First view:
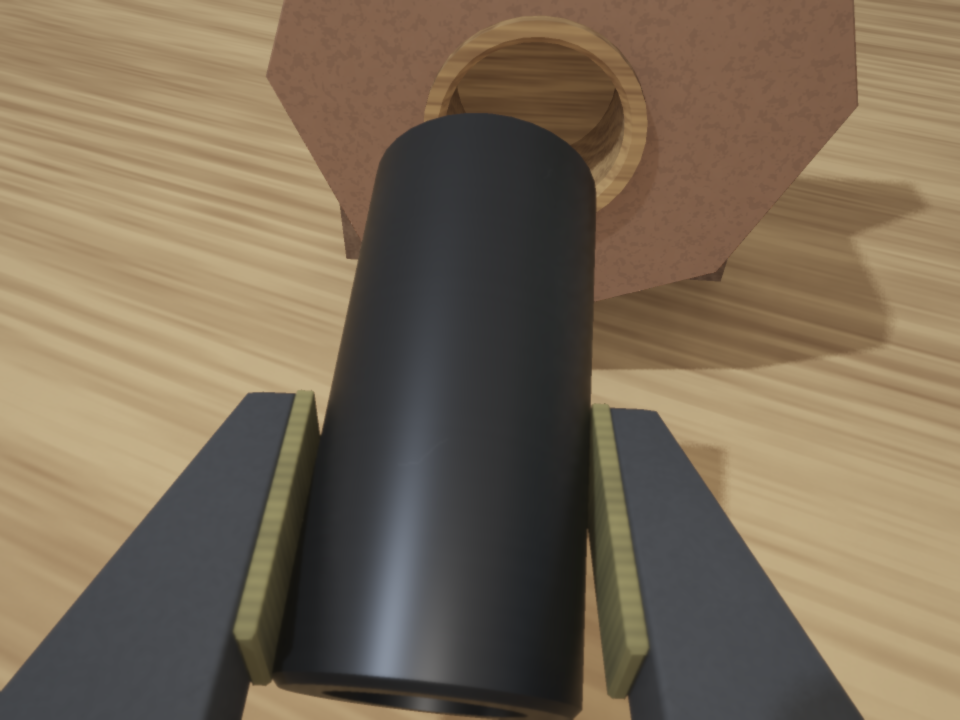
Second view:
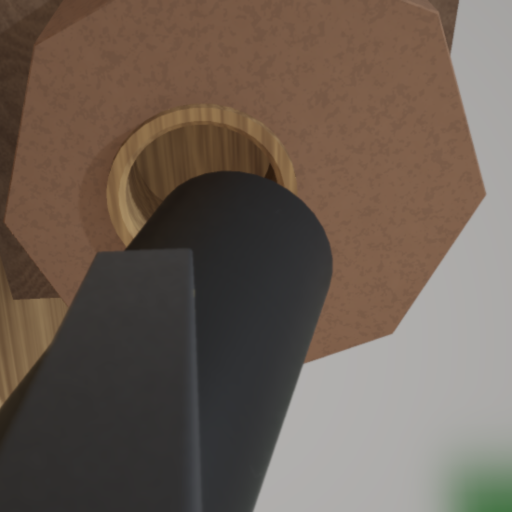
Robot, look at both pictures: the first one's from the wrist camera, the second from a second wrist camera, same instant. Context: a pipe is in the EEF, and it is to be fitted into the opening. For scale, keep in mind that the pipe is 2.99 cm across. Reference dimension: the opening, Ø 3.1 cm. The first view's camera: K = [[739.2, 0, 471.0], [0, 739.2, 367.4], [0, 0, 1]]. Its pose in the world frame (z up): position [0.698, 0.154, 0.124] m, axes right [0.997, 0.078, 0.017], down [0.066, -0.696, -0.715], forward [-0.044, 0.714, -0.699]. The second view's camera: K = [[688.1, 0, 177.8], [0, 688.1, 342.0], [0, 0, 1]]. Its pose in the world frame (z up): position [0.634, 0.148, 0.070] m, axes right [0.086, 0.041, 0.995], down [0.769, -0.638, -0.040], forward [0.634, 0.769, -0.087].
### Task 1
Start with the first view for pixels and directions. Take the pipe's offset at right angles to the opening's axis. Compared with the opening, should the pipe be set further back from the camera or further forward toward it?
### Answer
Further back
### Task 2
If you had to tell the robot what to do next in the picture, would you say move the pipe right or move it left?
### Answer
I'd say move it right.
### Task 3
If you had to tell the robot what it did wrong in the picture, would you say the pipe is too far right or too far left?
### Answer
I'd say it's too far left.
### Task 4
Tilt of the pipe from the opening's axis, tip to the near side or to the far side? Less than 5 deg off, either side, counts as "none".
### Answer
Near side
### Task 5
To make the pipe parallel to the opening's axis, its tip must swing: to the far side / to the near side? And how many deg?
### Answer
Far side, 18 deg
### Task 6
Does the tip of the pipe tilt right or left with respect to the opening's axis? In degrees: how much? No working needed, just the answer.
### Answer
Right, 1 deg
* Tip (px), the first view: (485,198)
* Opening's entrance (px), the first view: (533,136)
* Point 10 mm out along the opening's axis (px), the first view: (532,165)
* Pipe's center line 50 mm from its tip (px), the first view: (441,567)
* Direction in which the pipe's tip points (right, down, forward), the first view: [0.10, -0.88, 0.47]
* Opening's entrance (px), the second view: (201,201)
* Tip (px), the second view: (238,258)
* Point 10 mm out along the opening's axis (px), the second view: (200,226)
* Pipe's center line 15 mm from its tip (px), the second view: (208,312)
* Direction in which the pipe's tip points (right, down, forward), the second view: [0.34, -0.60, 0.72]
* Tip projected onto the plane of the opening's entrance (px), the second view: (234,169)
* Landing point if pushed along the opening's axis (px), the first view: (497,96)
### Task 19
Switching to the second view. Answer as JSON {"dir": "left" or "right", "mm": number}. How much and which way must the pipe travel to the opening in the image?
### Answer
{"dir": "left", "mm": 6.5}
